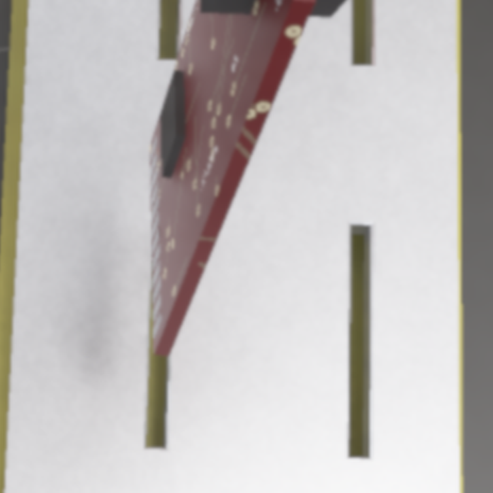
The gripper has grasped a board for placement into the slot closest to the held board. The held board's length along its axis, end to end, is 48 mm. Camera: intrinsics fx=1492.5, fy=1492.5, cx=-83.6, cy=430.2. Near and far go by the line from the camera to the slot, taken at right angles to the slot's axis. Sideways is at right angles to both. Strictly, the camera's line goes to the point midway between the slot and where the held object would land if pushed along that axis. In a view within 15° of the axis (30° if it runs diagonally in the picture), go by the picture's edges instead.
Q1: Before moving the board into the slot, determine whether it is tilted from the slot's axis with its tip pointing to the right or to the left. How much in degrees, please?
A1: Left, 1°
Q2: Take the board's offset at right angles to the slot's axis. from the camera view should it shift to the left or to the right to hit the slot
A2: to the right
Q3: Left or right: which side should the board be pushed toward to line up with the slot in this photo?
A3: right
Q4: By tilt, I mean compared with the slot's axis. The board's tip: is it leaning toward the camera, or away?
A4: toward
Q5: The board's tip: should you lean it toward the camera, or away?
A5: away
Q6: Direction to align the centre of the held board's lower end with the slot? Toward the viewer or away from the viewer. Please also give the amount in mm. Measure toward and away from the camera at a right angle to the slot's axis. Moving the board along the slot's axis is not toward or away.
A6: Toward, 3.7 mm
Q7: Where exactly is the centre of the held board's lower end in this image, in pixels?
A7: [158, 248]
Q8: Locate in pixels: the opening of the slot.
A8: [159, 330]
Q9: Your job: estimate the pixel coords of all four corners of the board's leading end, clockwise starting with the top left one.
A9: [148, 147], [163, 149], [169, 357], [153, 355]
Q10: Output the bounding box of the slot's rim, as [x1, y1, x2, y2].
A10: [145, 215, 173, 447]
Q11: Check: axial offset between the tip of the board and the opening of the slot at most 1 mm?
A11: No
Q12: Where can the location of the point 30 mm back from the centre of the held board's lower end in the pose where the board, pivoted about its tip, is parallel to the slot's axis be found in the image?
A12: [192, 139]
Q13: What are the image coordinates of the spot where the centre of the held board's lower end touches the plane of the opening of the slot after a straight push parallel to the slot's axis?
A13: [144, 292]
